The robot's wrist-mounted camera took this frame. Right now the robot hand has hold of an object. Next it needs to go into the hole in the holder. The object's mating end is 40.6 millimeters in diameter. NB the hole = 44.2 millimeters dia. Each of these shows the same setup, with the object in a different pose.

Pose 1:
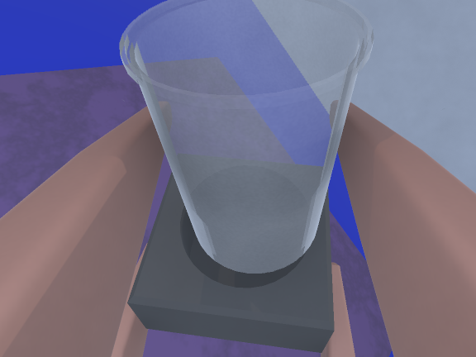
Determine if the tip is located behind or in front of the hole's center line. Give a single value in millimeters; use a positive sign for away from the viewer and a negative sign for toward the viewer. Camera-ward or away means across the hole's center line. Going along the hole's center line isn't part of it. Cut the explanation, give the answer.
0.1
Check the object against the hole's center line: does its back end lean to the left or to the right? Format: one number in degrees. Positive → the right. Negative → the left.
-2
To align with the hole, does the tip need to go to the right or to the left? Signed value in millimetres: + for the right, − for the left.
-3.2
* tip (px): [255, 213]
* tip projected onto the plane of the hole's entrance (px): [255, 218]
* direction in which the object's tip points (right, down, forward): [0.04, 0.79, 0.62]

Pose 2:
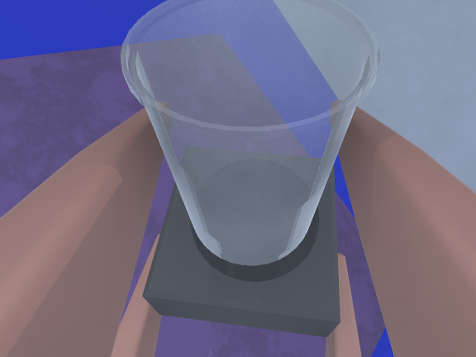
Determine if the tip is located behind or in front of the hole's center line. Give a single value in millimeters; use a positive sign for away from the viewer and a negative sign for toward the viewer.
1.4
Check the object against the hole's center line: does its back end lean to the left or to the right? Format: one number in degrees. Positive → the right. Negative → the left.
0
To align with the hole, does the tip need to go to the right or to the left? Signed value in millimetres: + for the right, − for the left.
1.1
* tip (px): [251, 205]
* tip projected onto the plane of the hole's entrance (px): [251, 209]
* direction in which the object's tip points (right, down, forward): [0.01, 0.72, 0.70]
